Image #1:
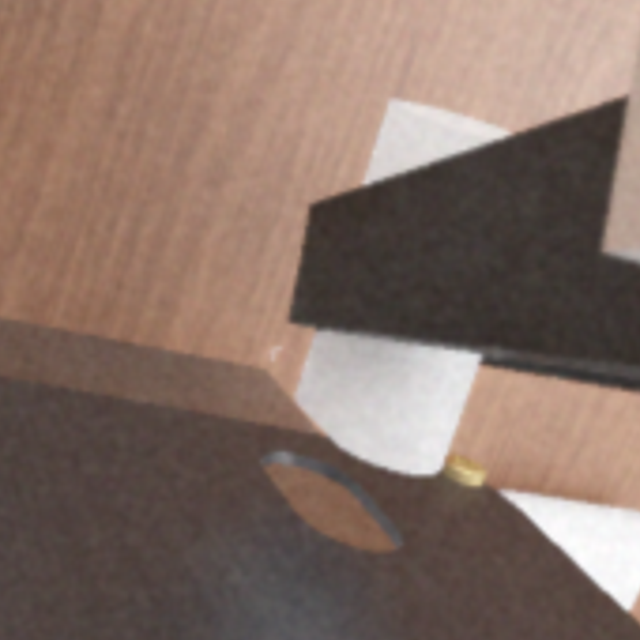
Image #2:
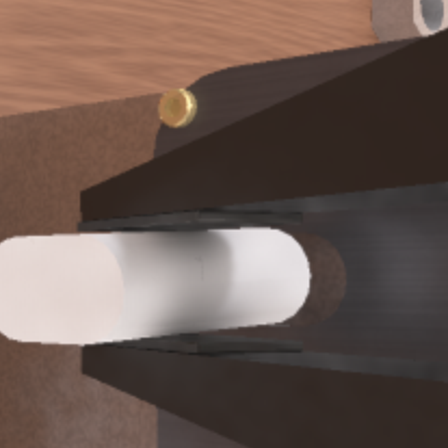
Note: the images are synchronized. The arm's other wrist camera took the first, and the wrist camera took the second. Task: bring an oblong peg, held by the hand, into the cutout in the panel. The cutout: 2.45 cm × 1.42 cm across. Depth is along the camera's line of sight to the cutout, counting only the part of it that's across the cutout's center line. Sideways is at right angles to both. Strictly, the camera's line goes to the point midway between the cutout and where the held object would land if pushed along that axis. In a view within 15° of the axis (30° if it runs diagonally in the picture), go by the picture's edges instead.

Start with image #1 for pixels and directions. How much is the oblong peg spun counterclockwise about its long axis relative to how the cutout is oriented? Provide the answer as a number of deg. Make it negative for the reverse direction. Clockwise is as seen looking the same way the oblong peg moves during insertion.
0
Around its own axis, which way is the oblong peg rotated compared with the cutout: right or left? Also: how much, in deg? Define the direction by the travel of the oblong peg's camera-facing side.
0 degrees
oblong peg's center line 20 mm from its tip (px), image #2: (147, 282)
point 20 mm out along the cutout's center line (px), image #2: (192, 281)
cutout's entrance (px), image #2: (268, 279)
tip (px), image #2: (234, 276)
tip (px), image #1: (365, 429)
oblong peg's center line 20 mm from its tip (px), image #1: (415, 281)
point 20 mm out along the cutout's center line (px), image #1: (384, 359)
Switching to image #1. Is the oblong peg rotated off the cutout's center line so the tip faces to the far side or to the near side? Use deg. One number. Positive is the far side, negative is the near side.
-1
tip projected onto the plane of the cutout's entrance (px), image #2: (272, 275)
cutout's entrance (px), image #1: (329, 498)
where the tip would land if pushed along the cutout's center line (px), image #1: (336, 502)
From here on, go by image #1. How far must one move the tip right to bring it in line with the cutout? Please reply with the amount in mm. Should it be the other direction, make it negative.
-0.9
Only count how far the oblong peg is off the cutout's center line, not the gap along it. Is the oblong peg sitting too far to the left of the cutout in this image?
No
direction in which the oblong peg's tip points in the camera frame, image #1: [-0.23, 0.94, 0.27]
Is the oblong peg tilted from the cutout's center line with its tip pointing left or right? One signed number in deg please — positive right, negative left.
+3
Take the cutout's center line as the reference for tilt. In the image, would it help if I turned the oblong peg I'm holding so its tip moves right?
No
